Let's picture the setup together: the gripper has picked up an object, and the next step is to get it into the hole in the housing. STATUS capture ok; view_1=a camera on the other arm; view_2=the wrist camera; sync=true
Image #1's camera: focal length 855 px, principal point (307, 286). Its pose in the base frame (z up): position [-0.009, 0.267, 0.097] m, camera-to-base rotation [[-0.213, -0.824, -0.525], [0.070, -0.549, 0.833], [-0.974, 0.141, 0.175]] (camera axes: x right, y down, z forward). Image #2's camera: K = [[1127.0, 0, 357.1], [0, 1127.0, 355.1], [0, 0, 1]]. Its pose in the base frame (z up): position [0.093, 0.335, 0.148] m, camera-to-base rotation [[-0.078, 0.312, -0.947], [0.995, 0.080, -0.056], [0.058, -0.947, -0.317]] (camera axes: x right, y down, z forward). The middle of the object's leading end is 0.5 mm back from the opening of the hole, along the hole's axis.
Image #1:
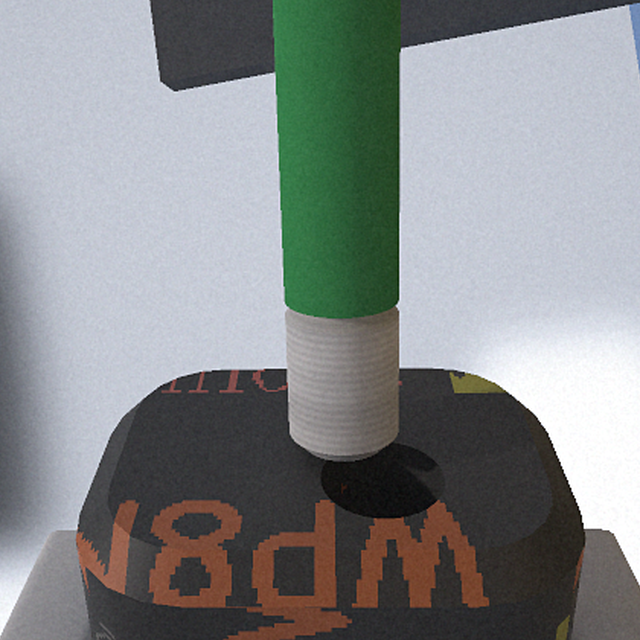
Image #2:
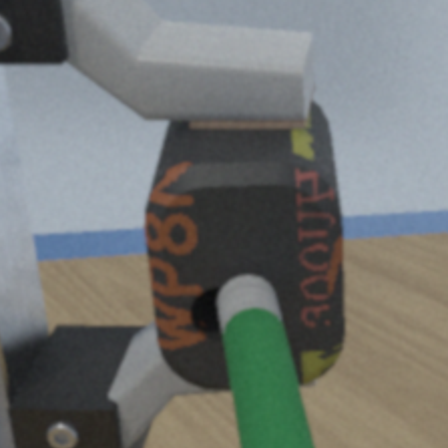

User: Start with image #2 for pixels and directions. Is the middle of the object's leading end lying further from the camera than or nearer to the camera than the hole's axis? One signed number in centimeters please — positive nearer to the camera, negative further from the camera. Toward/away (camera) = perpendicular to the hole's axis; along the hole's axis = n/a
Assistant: +0.29
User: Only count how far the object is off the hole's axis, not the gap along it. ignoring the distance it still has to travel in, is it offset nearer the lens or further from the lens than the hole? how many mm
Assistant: nearer the lens, 2.9 mm
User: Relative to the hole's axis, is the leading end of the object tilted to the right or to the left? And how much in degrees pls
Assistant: 6° left
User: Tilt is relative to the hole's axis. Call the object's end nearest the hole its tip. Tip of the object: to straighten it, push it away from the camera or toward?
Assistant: Toward
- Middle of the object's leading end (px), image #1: (344, 441)
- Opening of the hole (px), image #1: (382, 477)
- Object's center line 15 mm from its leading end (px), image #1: (340, 234)
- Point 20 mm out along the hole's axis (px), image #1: (389, 191)
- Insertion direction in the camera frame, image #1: [0.02, 0.91, 0.42]
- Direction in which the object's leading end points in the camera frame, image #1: [0.03, 0.95, 0.31]
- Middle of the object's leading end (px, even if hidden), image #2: (246, 298)
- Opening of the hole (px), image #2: (220, 314)
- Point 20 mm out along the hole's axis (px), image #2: (213, 392)
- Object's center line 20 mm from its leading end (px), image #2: (261, 371)
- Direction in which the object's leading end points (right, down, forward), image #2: [-0.17, -0.47, 0.87]
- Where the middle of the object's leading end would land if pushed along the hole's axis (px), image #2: (246, 297)
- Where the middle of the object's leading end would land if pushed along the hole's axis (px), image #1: (344, 446)
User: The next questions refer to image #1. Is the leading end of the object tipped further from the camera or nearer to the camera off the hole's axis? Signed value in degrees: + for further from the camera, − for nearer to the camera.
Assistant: -6
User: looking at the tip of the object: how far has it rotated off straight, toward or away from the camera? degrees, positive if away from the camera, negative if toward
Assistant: -6°
